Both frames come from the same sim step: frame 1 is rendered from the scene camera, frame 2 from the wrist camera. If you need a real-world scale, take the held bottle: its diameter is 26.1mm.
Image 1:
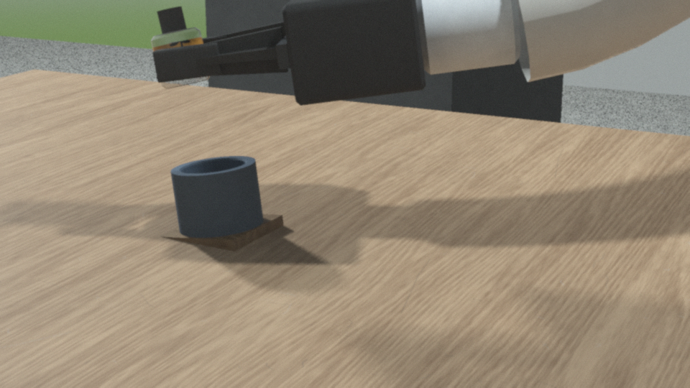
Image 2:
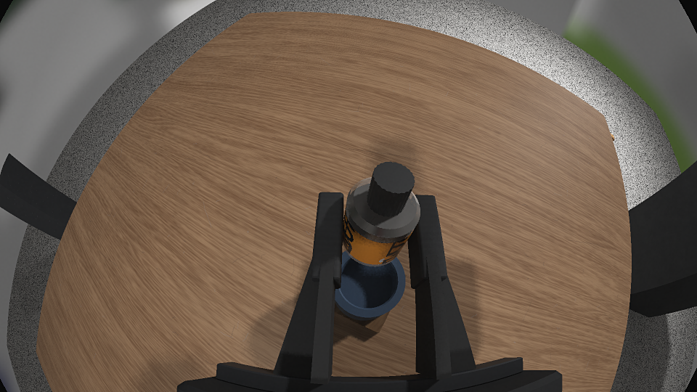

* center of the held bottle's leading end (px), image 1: [187, 84]
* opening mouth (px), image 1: [213, 165]
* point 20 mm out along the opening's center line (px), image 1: [208, 128]
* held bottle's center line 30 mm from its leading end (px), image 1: [173, 27]
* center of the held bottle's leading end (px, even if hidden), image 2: [371, 240]
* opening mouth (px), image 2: [368, 279]
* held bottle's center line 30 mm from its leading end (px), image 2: [387, 197]
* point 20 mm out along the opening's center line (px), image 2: [371, 271]
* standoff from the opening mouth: 44.9 mm
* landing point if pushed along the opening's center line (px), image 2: [363, 268]
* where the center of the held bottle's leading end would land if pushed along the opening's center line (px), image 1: [199, 167]
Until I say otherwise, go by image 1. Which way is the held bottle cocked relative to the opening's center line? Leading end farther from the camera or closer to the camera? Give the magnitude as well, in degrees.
closer, 6.0°
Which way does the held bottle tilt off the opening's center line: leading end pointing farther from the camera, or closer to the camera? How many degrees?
closer, 6.0°
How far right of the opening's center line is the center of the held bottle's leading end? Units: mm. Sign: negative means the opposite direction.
-7.5
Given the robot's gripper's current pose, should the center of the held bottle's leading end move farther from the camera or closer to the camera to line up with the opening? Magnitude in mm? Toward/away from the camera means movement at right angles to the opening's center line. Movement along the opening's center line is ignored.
farther, 1.0 mm
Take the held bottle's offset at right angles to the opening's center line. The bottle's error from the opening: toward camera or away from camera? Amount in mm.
Toward camera, 1.0 mm.
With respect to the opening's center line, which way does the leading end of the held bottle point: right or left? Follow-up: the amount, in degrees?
right, 5.2°
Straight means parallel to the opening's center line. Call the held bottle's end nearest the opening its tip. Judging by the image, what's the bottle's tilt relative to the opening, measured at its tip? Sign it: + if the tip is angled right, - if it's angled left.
5.2°
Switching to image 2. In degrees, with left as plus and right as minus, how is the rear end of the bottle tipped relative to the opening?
-5.0°
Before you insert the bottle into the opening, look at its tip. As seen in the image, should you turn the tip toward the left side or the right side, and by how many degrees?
The right side, 5.0 degrees
